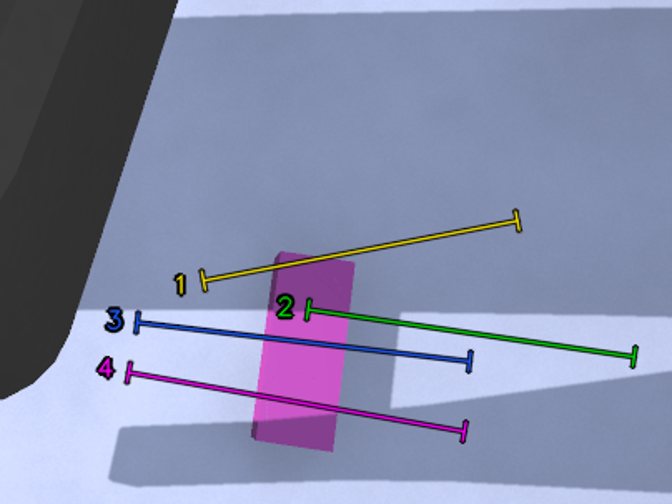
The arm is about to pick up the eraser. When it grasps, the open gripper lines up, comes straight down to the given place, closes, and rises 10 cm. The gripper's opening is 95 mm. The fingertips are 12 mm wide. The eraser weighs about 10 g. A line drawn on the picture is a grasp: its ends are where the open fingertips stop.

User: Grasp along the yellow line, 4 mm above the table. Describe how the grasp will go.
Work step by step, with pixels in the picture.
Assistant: Open fingertips: (203, 280) and (517, 220)
Way in: clear.
The fingers overlap it by 8 mm from their tips.
They meet a corner or a slope.
That's too steep for friction to hold.
Answer: It slips out as the fingers close.
